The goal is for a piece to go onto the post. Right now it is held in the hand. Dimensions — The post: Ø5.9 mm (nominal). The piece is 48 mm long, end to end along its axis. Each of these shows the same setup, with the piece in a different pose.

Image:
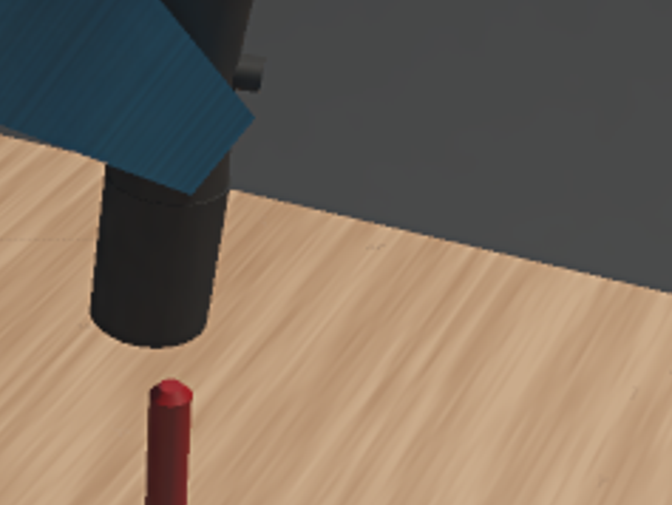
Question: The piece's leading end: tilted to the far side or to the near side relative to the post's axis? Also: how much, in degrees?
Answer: 0°
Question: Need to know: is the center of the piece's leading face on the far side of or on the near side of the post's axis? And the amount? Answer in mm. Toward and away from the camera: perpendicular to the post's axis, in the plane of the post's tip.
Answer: 1 mm to the near side

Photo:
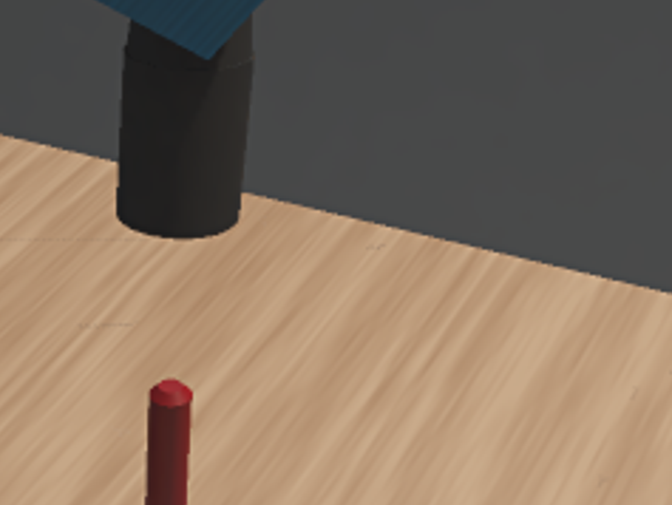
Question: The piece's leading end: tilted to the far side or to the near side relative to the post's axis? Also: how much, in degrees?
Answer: 7° to the near side
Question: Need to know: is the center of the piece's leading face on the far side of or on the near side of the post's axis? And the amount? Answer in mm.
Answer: 0 mm

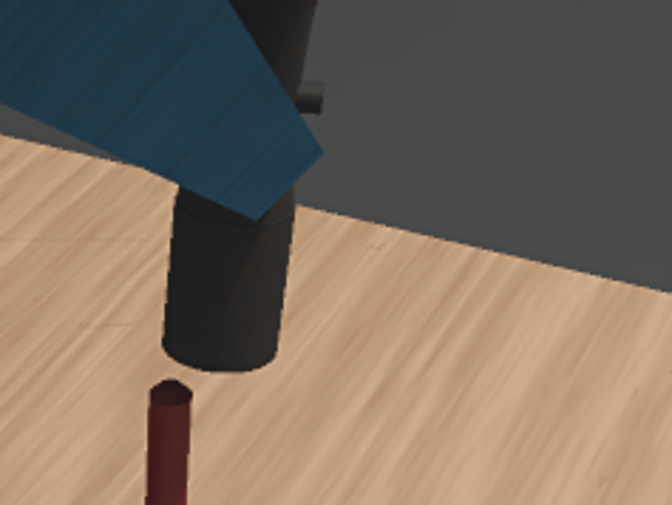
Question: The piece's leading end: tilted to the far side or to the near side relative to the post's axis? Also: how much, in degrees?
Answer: 8° to the near side
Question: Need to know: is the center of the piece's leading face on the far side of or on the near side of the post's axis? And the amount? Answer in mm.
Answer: 2 mm to the far side

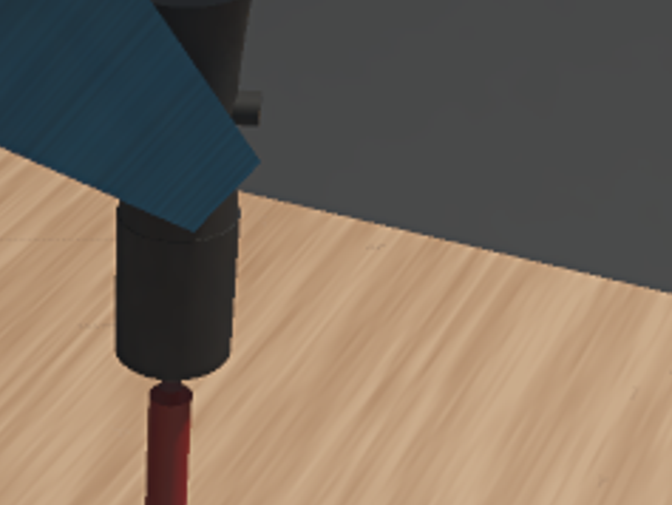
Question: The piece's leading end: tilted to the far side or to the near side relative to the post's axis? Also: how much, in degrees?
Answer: 0°
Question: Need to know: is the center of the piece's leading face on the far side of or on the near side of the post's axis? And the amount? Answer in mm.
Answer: 0 mm

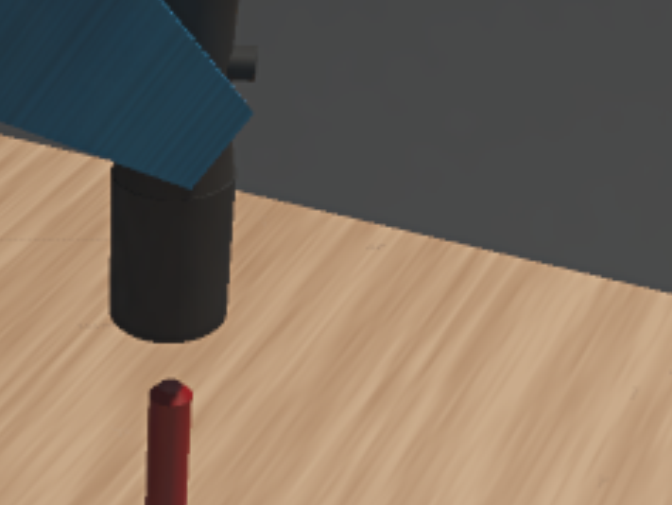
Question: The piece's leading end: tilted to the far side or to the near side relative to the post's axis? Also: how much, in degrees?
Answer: 0°
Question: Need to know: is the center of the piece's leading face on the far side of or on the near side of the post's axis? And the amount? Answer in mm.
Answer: 1 mm to the far side

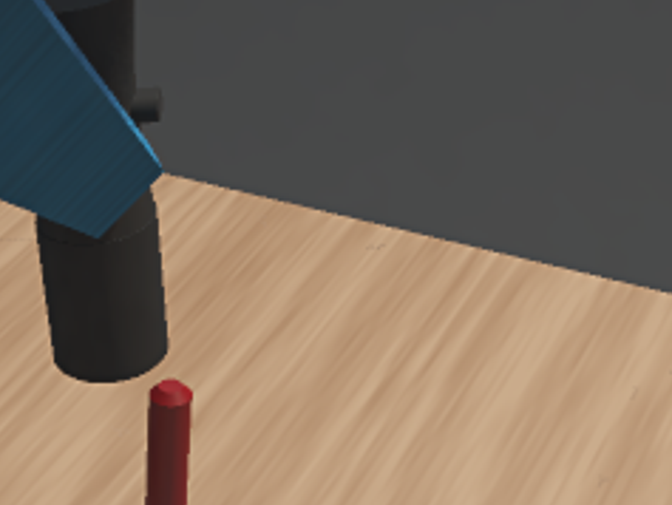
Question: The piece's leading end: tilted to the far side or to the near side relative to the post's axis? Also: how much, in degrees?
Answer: 1° to the near side

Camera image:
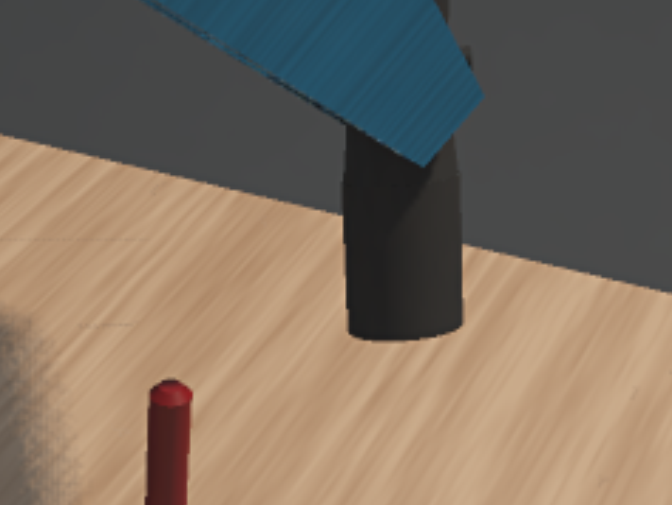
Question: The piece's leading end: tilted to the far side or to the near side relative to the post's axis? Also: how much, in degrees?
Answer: 20° to the near side
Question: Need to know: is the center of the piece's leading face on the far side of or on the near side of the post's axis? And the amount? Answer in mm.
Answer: 14 mm to the far side
